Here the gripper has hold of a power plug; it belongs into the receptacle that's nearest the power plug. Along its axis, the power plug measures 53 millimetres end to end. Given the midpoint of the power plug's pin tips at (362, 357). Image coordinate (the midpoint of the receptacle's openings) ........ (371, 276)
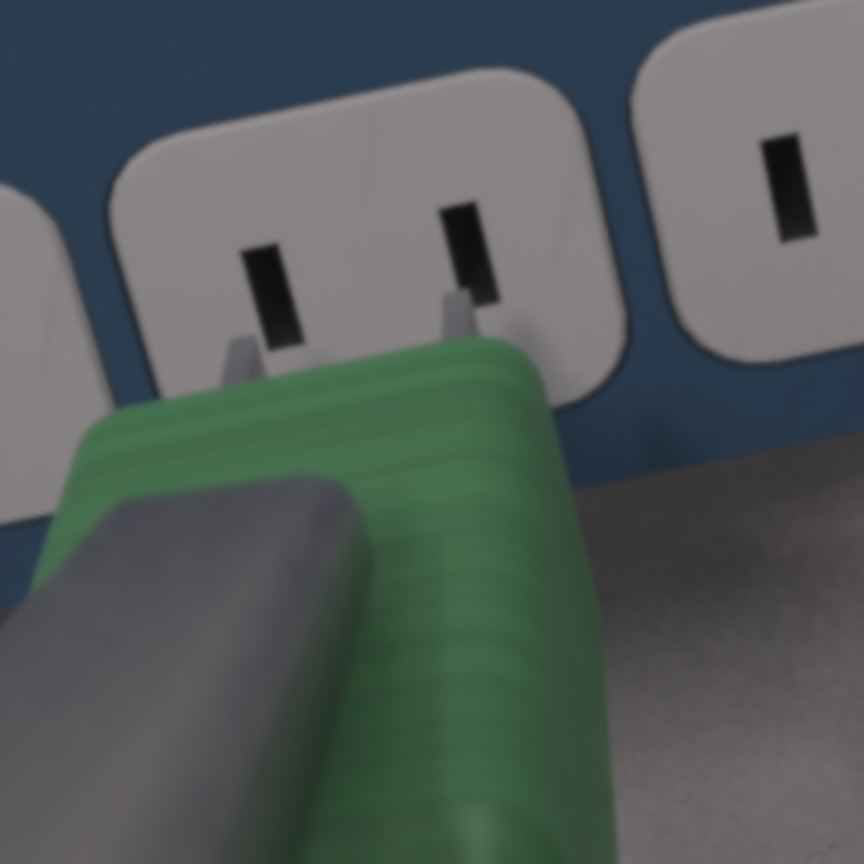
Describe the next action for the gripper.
It's lined up and straight, so guide it straight in.
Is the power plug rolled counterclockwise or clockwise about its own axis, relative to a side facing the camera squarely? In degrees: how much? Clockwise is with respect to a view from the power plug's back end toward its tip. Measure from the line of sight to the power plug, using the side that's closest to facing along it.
19° counterclockwise
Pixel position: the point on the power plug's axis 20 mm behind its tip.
(339, 566)
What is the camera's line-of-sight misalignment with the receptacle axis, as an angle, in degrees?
28
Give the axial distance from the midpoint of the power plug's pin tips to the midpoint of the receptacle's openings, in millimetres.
10
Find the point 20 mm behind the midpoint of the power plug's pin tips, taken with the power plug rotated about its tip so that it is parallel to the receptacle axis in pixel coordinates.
(339, 564)
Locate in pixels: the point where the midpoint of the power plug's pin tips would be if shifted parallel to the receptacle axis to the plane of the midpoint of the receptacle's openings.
(371, 276)
